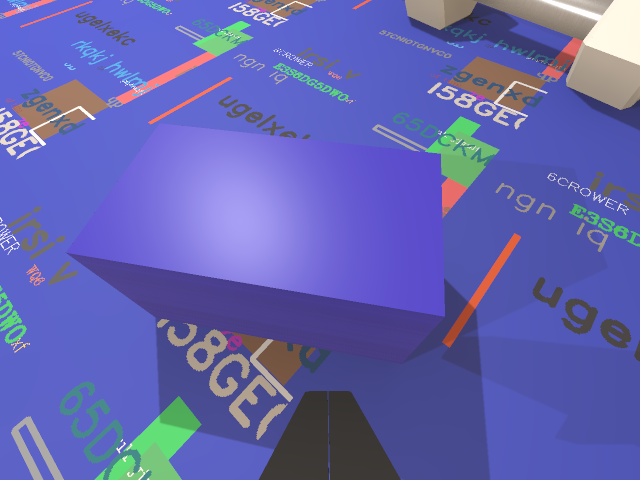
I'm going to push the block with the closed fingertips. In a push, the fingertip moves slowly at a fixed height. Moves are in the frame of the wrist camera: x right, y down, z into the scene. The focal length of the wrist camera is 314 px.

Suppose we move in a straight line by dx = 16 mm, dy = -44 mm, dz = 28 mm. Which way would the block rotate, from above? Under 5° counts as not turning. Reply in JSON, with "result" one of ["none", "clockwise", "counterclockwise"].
{"result": "counterclockwise"}
